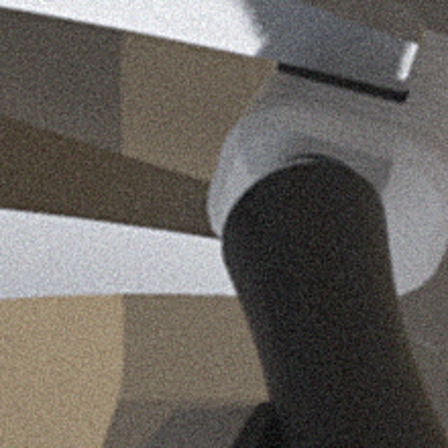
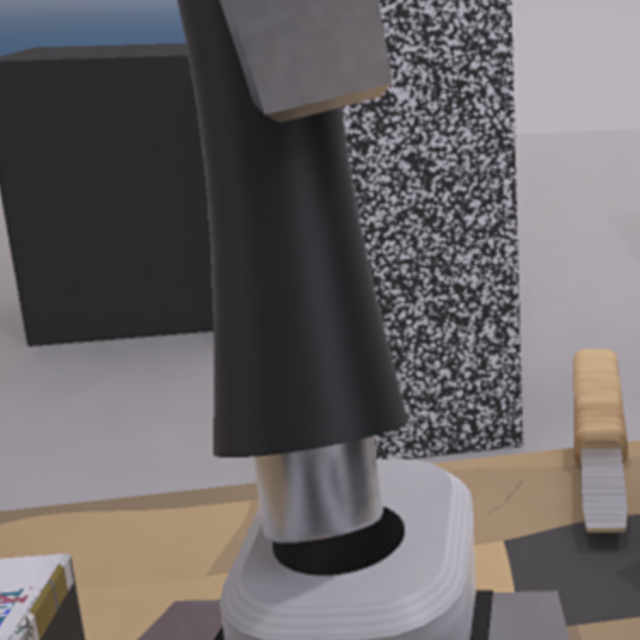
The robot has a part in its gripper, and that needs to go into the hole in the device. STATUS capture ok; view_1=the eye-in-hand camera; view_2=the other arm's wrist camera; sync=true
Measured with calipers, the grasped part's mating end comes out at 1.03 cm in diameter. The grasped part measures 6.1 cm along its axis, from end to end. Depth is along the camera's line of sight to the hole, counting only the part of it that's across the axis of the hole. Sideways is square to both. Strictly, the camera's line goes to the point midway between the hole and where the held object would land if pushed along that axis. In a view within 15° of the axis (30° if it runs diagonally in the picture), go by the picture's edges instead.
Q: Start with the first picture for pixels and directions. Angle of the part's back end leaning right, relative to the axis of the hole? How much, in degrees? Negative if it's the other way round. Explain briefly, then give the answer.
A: Leading end at (296, 199)
30 mm back along its center line: (338, 362)
If it were straight, that would be at (211, 376)
The difference has a component of 109.7 px right
At about 11.78 px/mm, that's 109.7 / 11.78 = 9.3 mm
Its back end leans asin(9.3 / 30) = 18° that way, so its leading end points left
Answer: +18

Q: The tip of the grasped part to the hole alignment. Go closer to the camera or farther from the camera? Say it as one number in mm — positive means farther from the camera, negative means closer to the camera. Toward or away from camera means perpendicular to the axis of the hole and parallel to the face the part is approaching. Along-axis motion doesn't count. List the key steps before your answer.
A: The first picture: leading end at (296, 199), hole at (315, 200)
The second picture: leading end at (324, 525), hole at (339, 536)
Let g be the gap along the axis, d the offset away from the first picture's camera, and s the offset to the right in the first picture
s ≈ -1.8 mm
In the first picture it looks 0.6 mm out along the axis: 0.53 g + 0.85 d + 0.01 s = 0.6
In the second picture it looks 1.1 mm out along the axis: 0.85 g - 0.17 d + 0.51 s = 1.1
Solving: g = 2.2 mm, d = -0.7 mm
Answer: +0.7

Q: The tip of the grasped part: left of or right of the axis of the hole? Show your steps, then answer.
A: Leading end at (296, 199), hole at (315, 200)
Gap along the axis ≈ 2.3 mm
Pushed straight in, it lands at (301, 189)
Its miss has a component of 16.7 px left
Scale that way ≈ 9.14 px/mm
Offset = 16.7 / 9.14 = 1.8 mm
Answer: Left
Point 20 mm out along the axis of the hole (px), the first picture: (267, 305)
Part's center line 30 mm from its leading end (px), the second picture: (281, 185)
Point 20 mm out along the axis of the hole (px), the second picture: (321, 327)
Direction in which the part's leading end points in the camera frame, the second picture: [0.14, 0.99, -0.03]
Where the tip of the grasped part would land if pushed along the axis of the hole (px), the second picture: (326, 548)

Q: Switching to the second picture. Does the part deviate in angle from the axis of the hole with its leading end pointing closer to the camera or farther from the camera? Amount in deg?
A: Closer, 20°

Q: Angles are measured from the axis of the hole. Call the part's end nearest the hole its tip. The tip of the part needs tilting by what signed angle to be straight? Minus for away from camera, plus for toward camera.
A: -20°
